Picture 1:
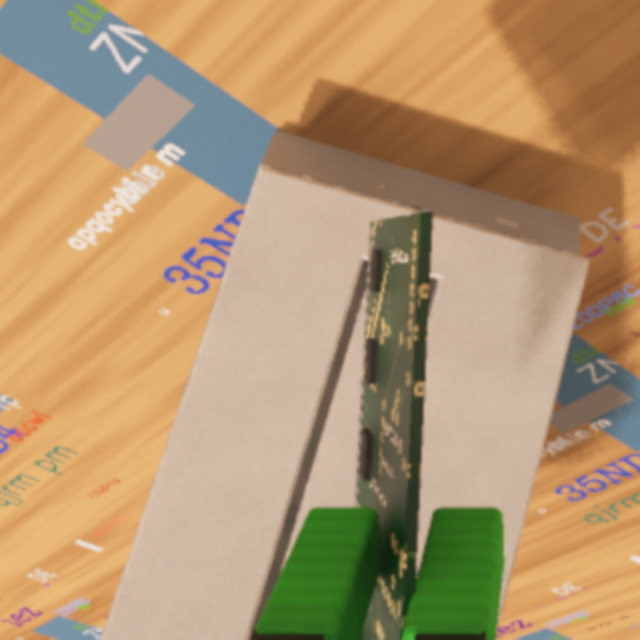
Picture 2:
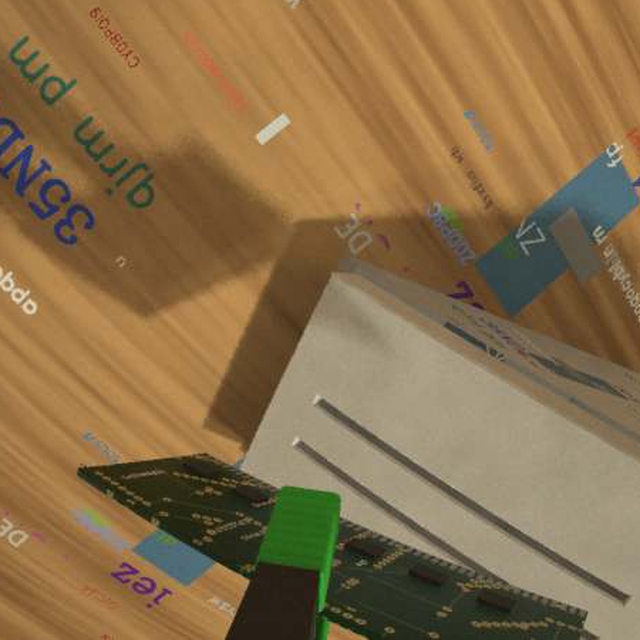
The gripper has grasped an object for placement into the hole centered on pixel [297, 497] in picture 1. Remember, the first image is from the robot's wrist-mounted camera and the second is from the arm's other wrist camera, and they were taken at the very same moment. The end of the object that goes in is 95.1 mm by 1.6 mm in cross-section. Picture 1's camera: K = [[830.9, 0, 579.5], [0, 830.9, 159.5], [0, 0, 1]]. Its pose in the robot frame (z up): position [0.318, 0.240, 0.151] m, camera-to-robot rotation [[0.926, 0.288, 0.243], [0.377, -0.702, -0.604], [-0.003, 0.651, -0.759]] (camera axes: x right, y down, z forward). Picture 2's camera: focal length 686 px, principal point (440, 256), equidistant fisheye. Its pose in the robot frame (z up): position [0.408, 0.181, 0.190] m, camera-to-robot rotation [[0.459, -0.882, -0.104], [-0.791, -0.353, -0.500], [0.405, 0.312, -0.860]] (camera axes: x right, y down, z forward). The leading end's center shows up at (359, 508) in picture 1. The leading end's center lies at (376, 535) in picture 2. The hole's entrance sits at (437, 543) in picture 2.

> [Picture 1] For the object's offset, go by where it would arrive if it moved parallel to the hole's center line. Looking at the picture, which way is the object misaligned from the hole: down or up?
Up
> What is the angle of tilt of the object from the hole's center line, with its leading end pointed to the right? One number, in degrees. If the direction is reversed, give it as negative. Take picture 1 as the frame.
-6
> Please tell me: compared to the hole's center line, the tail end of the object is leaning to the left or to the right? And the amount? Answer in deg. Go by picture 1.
6° right
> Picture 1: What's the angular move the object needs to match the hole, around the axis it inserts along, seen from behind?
14 degrees clockwise
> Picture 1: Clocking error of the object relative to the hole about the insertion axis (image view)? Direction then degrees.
CCW 14 deg
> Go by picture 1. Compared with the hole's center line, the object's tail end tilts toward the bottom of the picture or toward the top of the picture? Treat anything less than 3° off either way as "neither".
neither
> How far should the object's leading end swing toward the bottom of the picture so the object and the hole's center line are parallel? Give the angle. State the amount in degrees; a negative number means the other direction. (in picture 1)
1
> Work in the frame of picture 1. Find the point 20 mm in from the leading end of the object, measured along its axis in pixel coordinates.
(378, 547)
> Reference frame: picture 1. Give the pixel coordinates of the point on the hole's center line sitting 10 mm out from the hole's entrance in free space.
(295, 511)
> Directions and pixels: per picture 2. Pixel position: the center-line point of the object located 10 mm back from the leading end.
(357, 546)
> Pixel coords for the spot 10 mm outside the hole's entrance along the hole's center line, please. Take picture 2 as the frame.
(422, 555)
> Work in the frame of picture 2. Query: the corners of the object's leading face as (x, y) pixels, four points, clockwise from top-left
(214, 456), (577, 607), (574, 614), (212, 462)
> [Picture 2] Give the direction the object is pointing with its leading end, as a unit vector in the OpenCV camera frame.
[0.30, 0.16, 0.94]
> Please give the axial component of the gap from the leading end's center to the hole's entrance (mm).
30.6
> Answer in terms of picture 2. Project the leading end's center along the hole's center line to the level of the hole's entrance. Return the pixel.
(428, 500)
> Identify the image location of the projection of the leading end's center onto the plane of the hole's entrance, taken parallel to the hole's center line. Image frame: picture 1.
(353, 465)
